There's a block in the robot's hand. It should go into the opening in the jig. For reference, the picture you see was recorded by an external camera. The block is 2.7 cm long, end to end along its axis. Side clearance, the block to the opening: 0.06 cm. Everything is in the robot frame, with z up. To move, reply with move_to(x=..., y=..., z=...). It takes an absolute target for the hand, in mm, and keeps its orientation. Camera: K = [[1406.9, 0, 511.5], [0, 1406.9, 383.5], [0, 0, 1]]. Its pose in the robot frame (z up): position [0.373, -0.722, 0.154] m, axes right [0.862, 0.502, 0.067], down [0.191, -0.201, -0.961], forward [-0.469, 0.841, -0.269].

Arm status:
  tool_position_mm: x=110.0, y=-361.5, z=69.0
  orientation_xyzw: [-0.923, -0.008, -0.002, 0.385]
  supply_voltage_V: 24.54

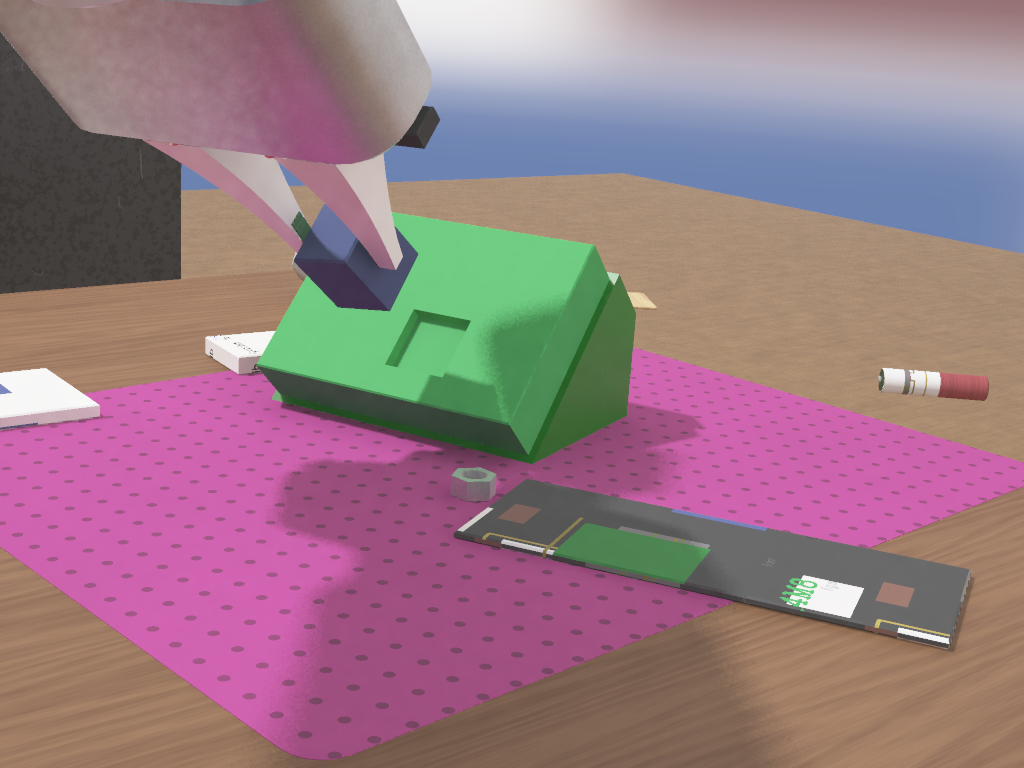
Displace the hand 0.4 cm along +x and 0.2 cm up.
move_to(x=114.0, y=-361.5, z=71.0)

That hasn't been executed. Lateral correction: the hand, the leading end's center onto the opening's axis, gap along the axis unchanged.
move_to(x=110.3, y=-359.4, z=71.1)
